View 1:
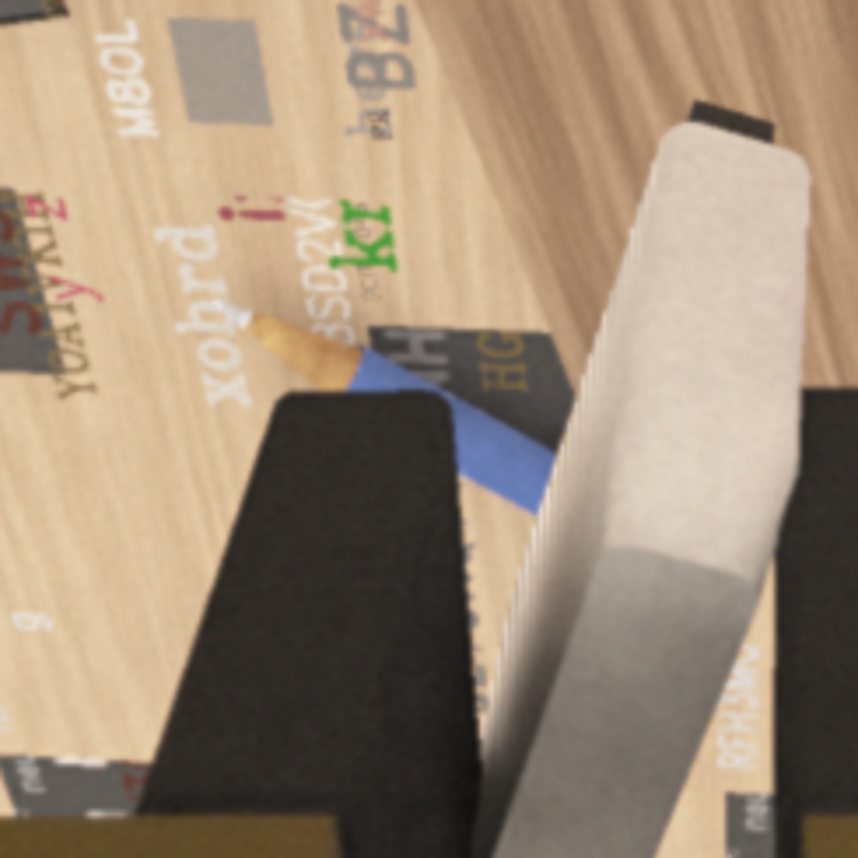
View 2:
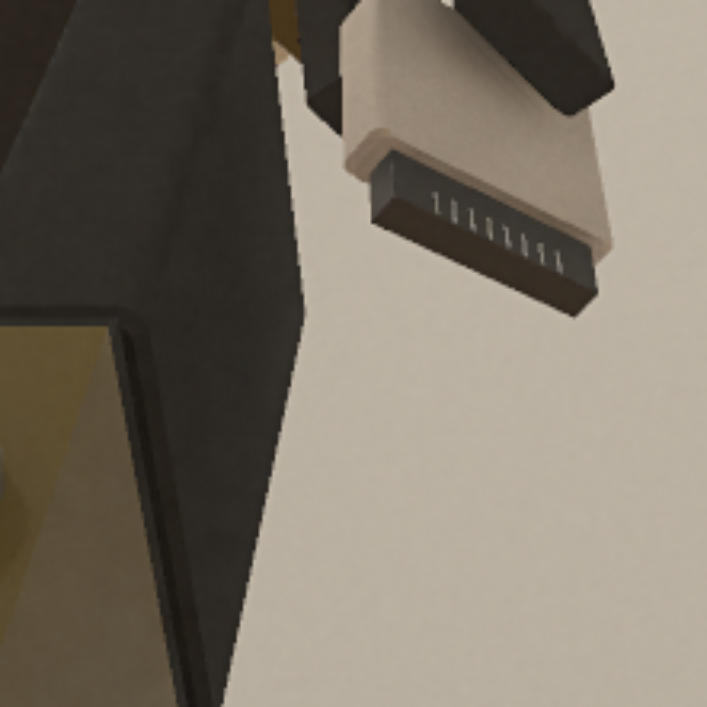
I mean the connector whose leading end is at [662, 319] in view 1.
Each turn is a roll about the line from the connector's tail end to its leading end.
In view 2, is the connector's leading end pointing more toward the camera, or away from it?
Toward
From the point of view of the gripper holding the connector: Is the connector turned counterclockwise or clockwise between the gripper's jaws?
Clockwise
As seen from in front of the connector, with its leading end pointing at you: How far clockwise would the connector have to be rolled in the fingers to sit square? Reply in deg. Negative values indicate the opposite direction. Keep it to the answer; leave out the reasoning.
+18
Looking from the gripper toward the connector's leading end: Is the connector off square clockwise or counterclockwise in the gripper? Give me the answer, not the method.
Clockwise
